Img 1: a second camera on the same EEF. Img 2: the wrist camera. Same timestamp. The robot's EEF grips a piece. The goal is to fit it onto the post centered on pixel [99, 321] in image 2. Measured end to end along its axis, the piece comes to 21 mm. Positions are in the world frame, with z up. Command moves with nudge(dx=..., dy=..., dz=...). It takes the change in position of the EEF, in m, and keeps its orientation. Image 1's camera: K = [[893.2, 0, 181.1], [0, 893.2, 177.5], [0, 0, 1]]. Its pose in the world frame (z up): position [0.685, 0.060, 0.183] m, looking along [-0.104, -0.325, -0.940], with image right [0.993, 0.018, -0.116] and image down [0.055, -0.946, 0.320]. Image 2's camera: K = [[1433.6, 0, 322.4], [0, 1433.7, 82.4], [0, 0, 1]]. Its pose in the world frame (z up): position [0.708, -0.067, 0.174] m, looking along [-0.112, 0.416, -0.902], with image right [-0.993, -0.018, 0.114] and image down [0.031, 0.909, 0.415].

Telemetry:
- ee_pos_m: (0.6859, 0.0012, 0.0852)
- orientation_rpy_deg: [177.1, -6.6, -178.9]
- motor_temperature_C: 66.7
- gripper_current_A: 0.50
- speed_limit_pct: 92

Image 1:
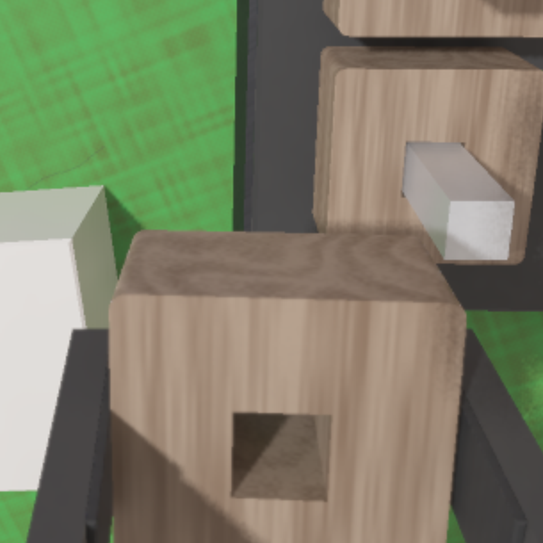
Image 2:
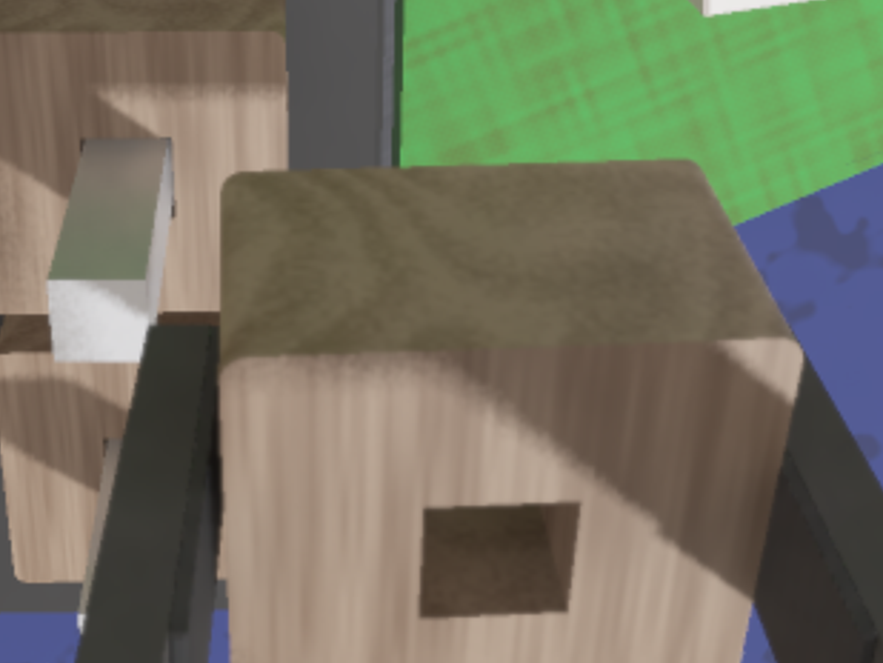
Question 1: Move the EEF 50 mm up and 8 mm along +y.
nudge(dx=0.0000, dy=0.0080, dz=0.0500)
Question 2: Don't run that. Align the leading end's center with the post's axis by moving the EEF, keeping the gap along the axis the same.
nudge(dx=0.0307, dy=0.0109, dz=-0.0028)
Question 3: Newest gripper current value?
0.50 A
